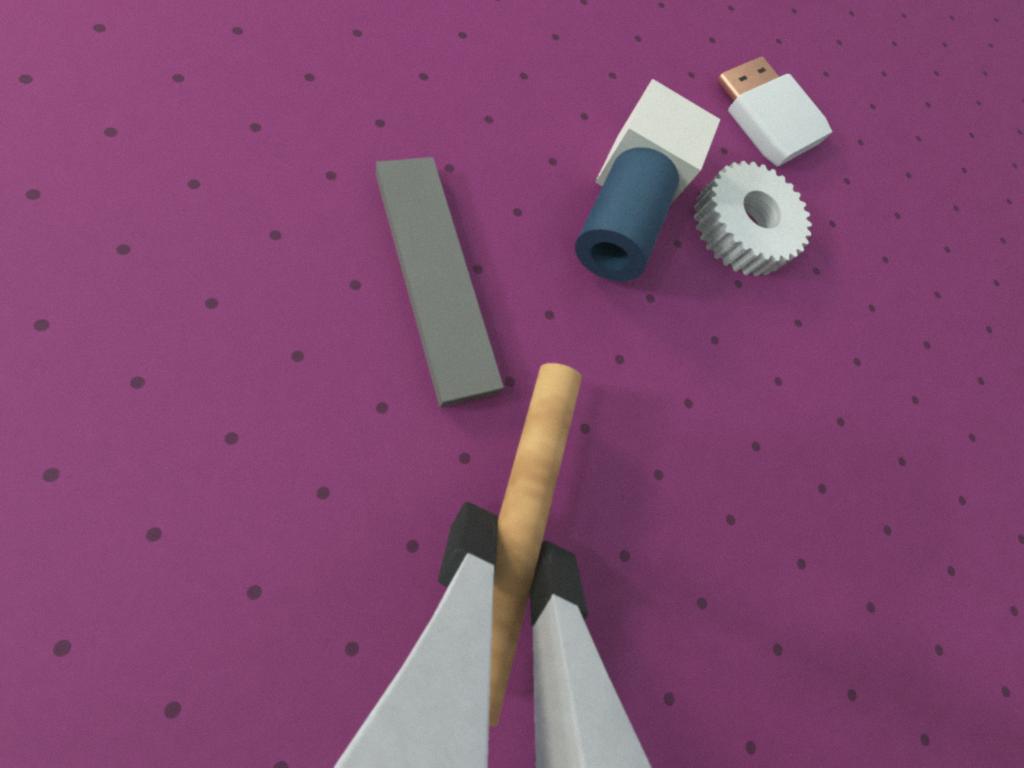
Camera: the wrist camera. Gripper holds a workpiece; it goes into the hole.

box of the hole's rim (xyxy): [590, 242, 629, 270]
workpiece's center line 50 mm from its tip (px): [505, 586]
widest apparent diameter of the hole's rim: 41 px
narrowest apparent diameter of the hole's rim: 26 px
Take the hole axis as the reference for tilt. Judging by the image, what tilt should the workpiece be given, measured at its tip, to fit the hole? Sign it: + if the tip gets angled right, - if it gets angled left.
8°
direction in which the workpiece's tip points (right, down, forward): [0.26, -0.89, 0.37]
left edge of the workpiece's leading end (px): [540, 367]
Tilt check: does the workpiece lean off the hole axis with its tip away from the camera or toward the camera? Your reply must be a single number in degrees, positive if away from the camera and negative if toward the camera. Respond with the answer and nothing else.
-1
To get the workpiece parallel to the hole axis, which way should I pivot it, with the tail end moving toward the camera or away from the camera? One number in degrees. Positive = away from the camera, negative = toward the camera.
-1
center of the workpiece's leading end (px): [560, 373]
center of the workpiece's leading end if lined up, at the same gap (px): [558, 374]
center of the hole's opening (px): [609, 256]
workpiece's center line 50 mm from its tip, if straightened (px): [473, 573]
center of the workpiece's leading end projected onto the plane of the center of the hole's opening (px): [612, 254]
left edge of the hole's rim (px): [591, 248]
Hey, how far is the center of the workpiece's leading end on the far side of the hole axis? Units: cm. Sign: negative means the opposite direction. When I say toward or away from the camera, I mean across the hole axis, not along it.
-0.1
